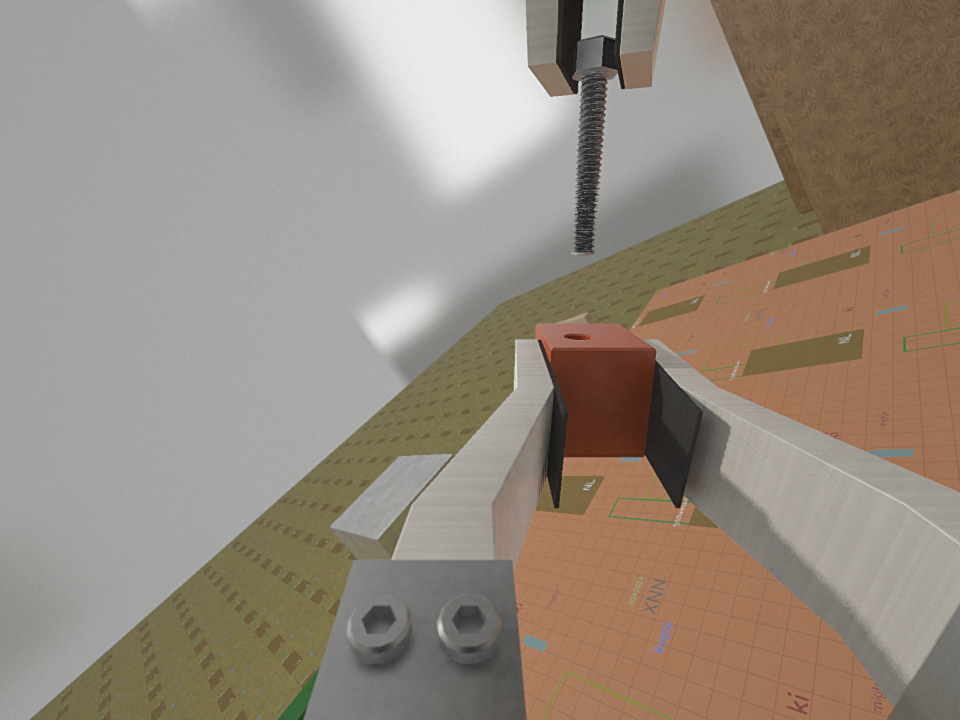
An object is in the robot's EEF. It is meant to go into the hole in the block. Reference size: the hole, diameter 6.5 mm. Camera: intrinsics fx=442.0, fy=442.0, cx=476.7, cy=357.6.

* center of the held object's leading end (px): [583, 254]
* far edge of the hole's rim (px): [578, 333]
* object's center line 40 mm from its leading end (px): [595, 66]
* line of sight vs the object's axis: 87°
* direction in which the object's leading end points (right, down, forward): [0.00, 0.96, 0.27]
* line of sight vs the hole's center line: 77°
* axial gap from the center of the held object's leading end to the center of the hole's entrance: 20.3 mm
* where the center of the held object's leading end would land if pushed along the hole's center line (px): [577, 336]
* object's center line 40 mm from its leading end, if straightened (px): [595, 66]
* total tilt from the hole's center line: 0°
